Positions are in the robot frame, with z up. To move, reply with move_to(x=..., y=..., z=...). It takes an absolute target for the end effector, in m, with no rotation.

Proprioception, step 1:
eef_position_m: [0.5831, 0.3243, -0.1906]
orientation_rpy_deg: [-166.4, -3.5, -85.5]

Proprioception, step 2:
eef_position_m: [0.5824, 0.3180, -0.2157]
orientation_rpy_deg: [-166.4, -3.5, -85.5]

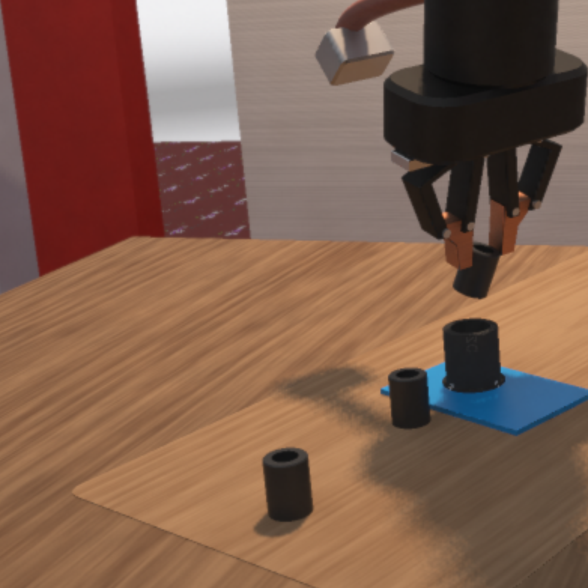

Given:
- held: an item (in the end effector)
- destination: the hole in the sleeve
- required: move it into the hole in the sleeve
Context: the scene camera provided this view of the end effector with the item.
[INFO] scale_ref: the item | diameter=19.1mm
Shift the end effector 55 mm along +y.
move_to(x=0.5824, y=0.3730, z=-0.2157)
